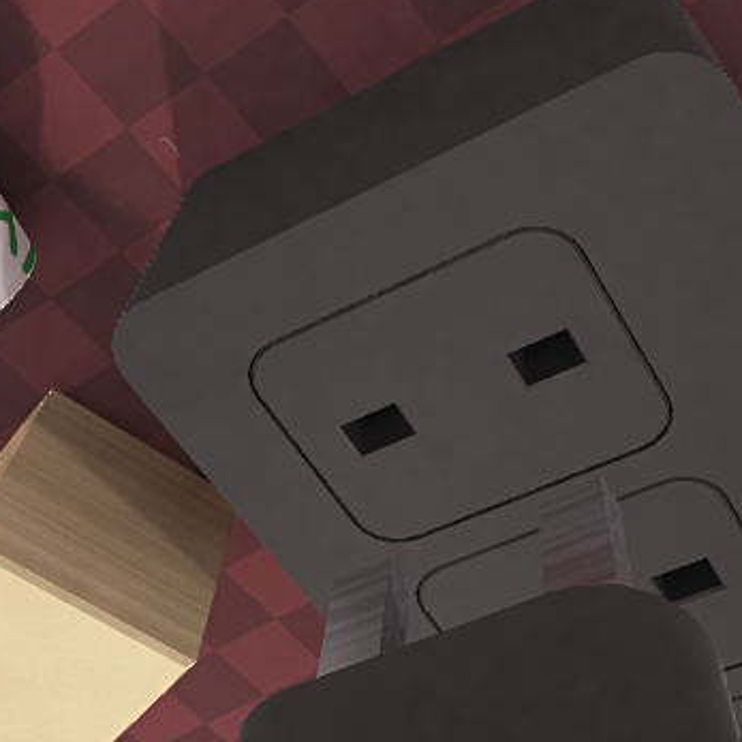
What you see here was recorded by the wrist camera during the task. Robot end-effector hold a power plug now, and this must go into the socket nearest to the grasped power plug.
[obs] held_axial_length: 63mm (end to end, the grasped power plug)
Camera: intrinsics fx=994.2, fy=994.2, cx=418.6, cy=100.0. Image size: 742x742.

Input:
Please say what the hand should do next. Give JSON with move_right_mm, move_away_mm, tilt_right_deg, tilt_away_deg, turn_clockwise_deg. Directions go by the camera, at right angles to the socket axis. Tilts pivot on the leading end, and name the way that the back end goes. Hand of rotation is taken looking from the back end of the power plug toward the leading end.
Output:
{"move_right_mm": -1.2, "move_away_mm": 0.7, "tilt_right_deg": 2, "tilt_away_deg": 3, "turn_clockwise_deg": 0}
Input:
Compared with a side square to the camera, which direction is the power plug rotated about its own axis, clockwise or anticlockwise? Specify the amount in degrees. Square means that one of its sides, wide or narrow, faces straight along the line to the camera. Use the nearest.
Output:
29 deg anticlockwise
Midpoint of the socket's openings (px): x=460, y=397
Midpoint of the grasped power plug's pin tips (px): x=473, y=539
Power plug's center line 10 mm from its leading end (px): x=471, y=629
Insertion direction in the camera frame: [0.04, -0.40, 0.92]
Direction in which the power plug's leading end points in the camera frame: [0.07, -0.35, 0.93]
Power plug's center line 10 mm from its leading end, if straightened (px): x=474, y=634
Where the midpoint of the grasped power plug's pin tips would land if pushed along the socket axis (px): x=471, y=392
